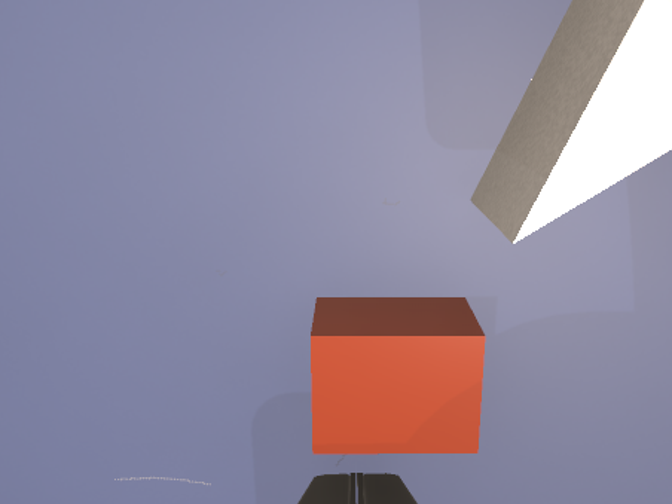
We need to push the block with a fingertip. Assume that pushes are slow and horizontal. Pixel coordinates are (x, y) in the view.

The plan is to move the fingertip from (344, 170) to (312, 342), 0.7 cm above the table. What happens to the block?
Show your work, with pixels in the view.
In the view, it goes mostly down.
The center of mass is at (393, 371). Projected to the push's height, it's at (392, 366).
The push's line passes left of the center of mass.
Pushing down, left of the center of mass, turns it counterclockwise.
Answer: It slides, and turns counterclockwise by about 20° (seen from above).
